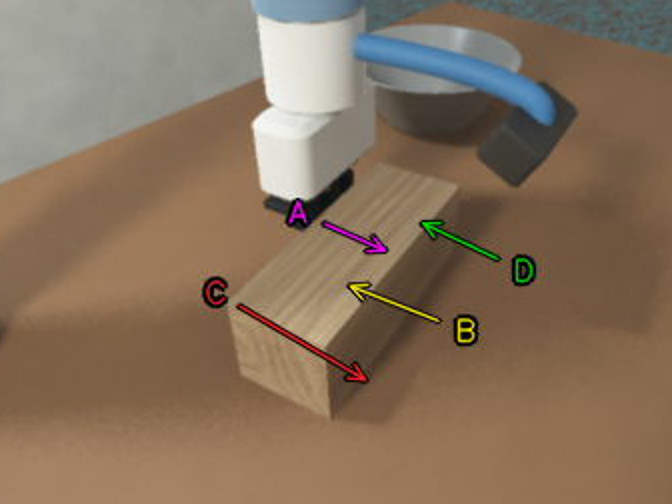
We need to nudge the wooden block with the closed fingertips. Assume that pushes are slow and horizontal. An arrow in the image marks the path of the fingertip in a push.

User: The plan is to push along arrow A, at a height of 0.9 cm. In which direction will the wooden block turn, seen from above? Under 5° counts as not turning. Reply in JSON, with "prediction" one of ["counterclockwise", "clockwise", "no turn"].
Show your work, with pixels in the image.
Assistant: The push goes from [324, 223] to [384, 250].
In the image, it goes mostly right.
The center of mass is at [357, 274]. Projected to the push's height, it's at [357, 297].
The push's line passes above the center of mass.
Pushing right, above the center of mass, turns it clockwise.
Answer: {"prediction": "clockwise"}
